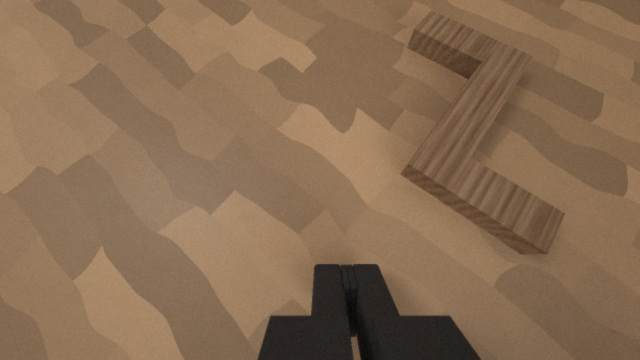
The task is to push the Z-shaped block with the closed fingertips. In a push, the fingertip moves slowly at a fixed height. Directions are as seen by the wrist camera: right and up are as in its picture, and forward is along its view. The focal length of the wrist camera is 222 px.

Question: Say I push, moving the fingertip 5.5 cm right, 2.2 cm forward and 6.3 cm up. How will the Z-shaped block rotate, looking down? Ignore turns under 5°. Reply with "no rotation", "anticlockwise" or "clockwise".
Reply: no rotation

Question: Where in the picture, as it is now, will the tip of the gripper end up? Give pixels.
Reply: (442, 153)

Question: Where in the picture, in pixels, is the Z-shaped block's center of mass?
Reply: (469, 113)

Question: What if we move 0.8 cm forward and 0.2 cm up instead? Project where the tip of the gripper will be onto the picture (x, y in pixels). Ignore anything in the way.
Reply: (344, 274)

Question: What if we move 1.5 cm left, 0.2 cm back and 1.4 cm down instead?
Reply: (312, 321)
